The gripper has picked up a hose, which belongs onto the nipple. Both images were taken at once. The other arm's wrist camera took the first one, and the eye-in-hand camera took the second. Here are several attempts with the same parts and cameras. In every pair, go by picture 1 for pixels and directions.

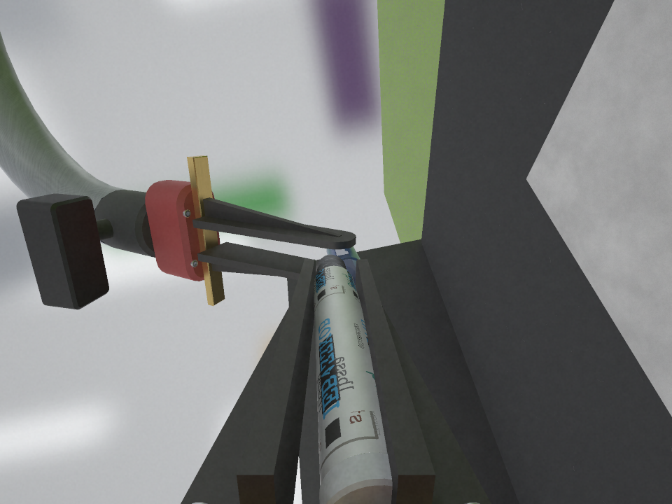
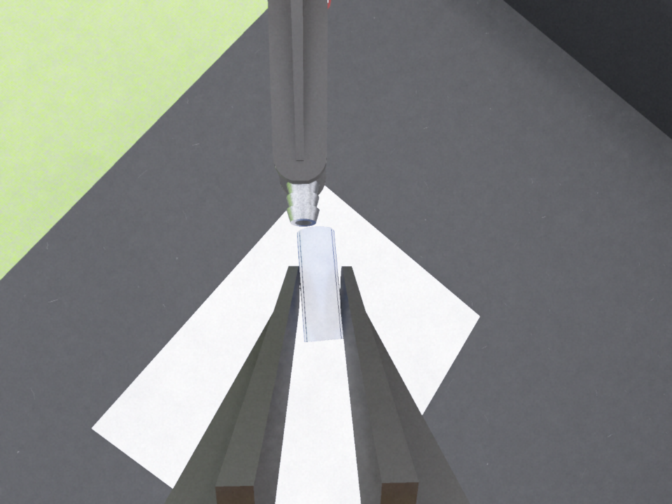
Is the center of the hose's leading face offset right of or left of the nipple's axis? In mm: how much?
Right, 8 mm

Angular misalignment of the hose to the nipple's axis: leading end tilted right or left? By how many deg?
Right, 1 deg

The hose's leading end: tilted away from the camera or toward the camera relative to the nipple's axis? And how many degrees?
Toward, 3 deg

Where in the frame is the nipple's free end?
(330, 265)

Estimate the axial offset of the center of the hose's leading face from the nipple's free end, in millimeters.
1 mm

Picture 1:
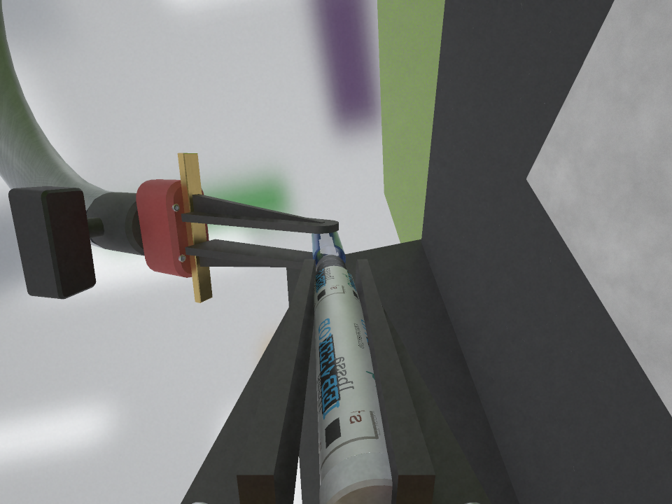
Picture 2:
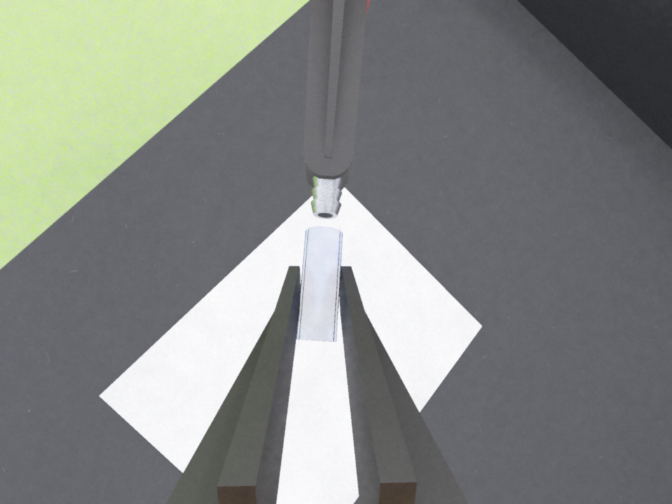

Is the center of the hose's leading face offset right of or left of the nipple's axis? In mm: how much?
0 mm

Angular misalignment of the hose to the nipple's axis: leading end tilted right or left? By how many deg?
0 deg

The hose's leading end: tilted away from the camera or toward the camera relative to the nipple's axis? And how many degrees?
0 deg

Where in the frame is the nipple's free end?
(330, 265)

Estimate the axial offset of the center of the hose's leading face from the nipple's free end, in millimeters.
7 mm

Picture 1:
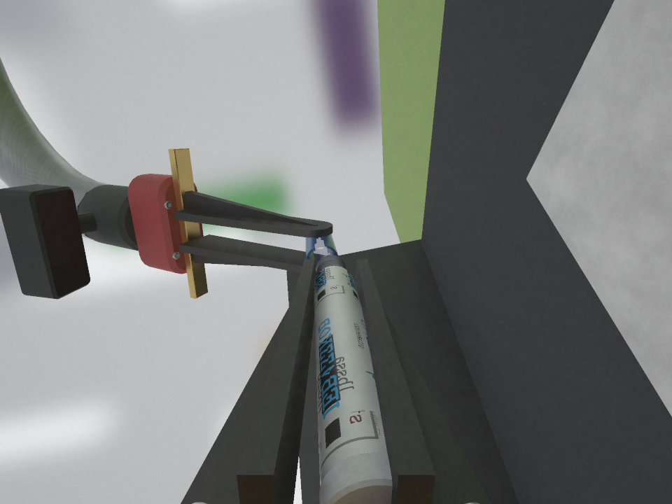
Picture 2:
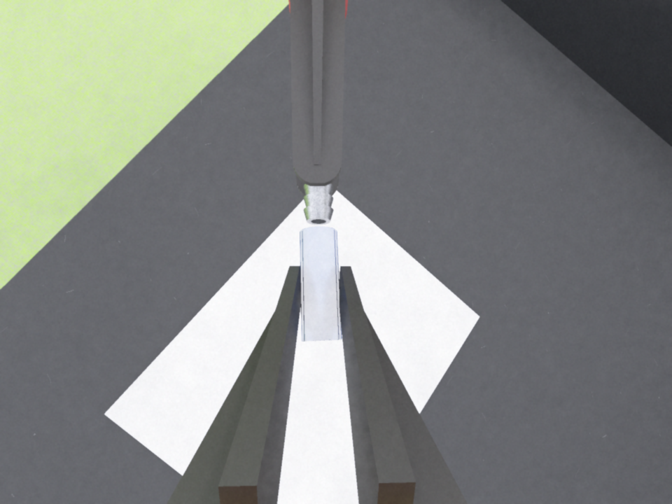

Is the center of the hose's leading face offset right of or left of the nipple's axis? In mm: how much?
Left, 3 mm

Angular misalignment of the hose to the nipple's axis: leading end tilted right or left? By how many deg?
Right, 1 deg

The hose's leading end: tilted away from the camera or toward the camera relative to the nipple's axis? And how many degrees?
Toward, 2 deg

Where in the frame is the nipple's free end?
(330, 265)

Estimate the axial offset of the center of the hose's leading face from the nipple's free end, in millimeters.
6 mm

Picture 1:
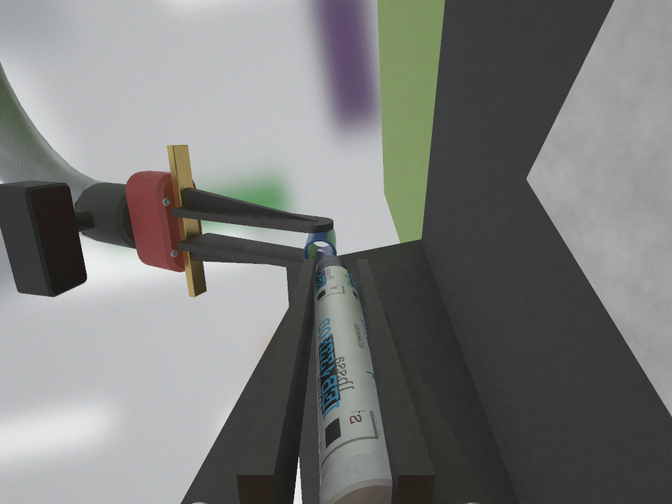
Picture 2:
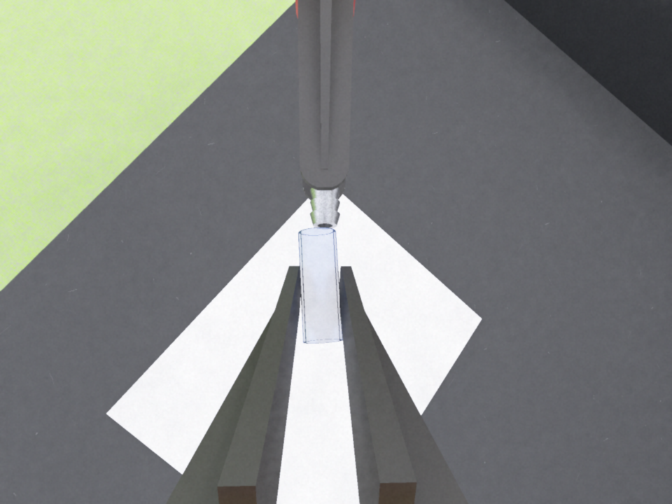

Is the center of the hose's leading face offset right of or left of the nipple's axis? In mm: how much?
Left, 4 mm

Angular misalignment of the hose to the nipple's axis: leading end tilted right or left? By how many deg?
Left, 3 deg

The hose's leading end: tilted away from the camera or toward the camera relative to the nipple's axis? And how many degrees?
Toward, 4 deg

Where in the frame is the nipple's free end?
(330, 265)

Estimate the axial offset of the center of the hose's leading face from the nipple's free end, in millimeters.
4 mm

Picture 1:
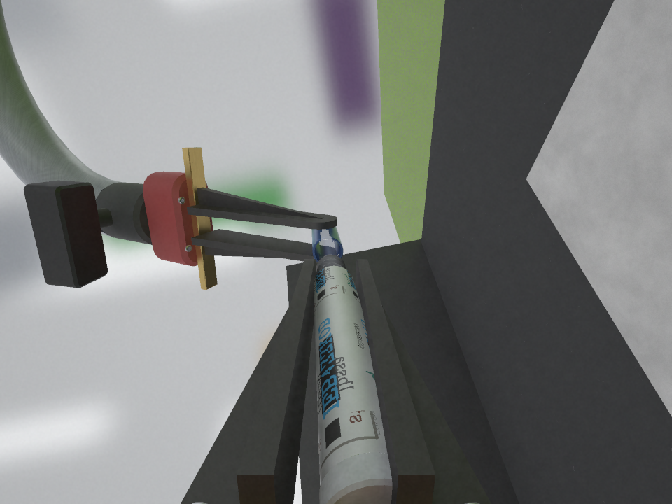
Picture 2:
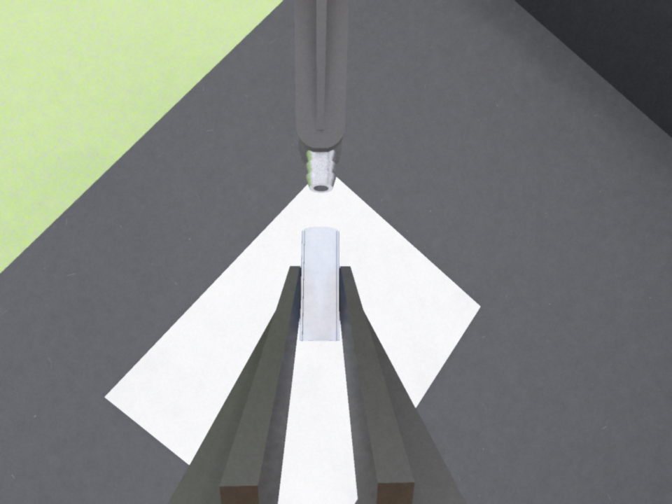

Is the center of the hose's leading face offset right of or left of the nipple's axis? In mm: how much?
0 mm

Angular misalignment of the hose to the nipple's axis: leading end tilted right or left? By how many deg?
0 deg

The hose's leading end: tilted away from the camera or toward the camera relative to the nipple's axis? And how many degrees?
0 deg

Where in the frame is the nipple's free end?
(330, 265)

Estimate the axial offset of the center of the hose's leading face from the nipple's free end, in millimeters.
20 mm

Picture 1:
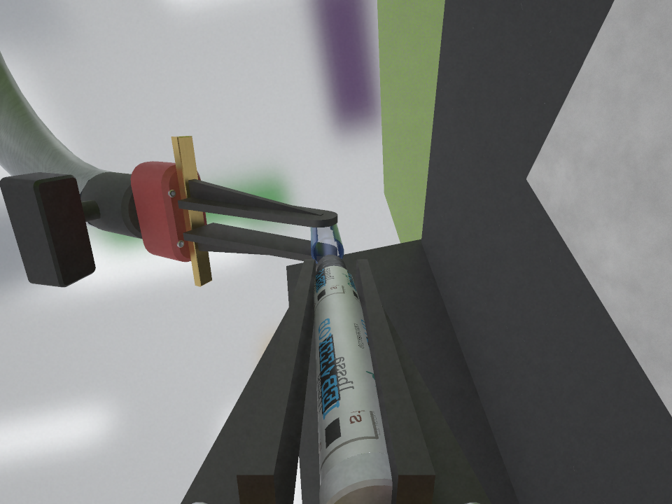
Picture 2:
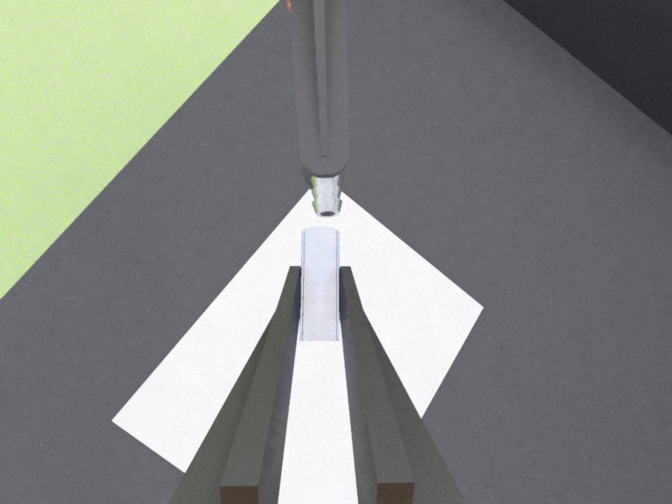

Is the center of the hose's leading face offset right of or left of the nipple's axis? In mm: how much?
0 mm

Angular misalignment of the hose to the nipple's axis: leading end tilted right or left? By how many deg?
0 deg

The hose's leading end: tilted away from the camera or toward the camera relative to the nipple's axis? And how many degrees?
Away, 3 deg

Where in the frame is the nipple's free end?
(330, 265)

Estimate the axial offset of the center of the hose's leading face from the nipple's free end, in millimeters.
8 mm
